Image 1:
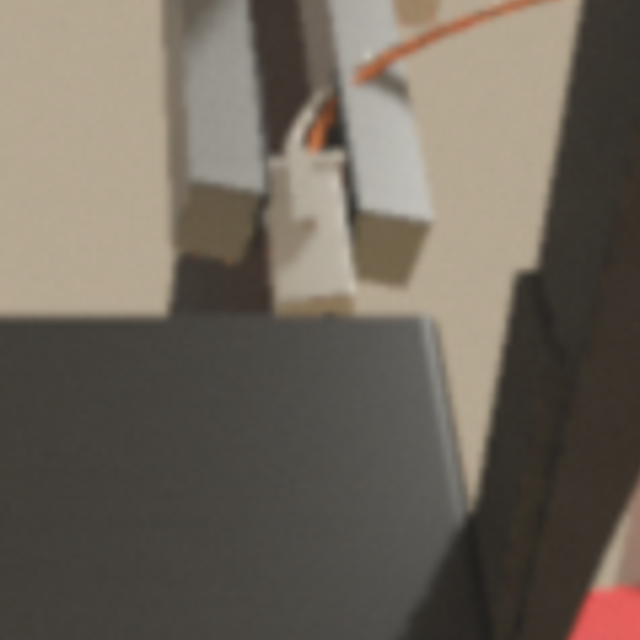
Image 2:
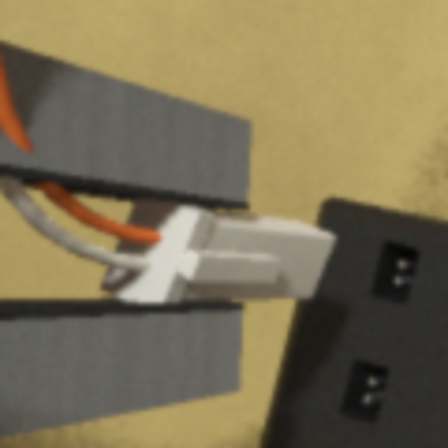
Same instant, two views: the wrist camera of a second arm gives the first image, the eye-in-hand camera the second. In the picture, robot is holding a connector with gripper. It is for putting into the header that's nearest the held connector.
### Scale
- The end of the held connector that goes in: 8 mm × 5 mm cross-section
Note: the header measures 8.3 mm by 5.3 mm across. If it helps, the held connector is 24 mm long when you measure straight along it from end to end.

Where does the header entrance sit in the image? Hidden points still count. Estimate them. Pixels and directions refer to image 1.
(326, 443)
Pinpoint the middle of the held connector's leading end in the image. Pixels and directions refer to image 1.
(316, 318)
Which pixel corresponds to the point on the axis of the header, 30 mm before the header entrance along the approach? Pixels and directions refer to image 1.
(303, 249)
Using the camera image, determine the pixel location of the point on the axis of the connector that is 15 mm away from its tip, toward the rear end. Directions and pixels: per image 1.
(305, 229)
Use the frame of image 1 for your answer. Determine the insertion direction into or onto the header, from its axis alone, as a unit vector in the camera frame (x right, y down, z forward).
[0.00, 0.76, -0.64]
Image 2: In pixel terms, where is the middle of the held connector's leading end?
(304, 260)
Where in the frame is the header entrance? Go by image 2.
(395, 272)
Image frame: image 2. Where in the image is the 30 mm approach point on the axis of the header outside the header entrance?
(267, 267)
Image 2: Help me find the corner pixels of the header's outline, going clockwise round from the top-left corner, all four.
(383, 239), (421, 248), (406, 305), (369, 296)
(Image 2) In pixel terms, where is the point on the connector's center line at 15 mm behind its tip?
(219, 255)
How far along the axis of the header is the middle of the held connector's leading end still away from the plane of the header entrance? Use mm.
20.6 mm
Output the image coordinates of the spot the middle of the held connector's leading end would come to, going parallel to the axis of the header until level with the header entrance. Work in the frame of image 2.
(385, 264)
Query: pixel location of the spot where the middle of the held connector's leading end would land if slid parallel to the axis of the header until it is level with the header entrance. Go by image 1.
(332, 456)
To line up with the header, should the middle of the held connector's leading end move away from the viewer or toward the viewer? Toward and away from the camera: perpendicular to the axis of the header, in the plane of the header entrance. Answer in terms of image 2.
toward
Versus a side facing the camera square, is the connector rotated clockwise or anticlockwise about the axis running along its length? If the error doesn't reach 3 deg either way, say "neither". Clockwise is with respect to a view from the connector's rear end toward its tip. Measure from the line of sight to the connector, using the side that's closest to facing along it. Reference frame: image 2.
clockwise
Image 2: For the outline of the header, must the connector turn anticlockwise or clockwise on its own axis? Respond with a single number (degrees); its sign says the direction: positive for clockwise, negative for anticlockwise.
-8
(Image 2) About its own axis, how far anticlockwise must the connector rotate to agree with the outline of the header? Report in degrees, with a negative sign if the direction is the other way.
8
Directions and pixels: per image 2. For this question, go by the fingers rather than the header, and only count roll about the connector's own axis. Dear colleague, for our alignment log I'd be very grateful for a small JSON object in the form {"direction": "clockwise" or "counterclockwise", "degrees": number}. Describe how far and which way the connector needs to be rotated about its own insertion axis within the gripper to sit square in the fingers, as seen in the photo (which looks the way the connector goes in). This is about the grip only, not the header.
{"direction": "counterclockwise", "degrees": 19}
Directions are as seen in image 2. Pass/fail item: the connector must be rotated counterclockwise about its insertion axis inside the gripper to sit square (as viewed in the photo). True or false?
True
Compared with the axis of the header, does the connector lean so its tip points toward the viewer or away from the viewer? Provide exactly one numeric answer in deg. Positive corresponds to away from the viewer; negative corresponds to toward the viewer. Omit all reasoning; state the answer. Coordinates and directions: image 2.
0
